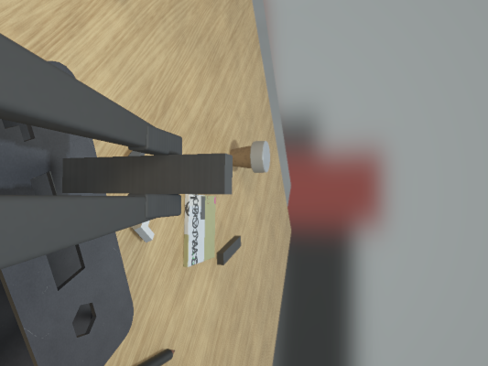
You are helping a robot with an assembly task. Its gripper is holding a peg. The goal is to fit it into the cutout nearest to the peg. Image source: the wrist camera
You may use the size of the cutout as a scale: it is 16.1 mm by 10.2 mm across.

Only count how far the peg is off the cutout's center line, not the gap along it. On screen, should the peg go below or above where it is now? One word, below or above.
below

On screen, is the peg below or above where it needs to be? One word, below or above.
above

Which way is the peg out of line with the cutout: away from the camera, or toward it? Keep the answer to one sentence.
It is out of line away from the camera.

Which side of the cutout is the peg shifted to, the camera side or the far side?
The far side, 7.7 mm.

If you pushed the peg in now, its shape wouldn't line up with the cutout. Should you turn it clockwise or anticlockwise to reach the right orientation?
Turn it anticlockwise.

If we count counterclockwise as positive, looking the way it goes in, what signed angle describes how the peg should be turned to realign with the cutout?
22°

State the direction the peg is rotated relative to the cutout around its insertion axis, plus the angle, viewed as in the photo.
clockwise, 22°
